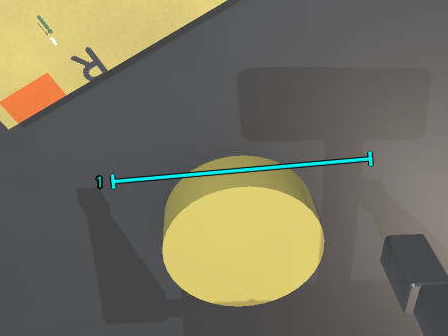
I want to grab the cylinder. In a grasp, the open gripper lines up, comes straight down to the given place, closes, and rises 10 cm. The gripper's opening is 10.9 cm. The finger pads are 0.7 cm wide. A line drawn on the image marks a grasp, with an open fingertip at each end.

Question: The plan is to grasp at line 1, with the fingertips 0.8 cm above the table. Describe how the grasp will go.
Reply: It slips out as the fingers close.
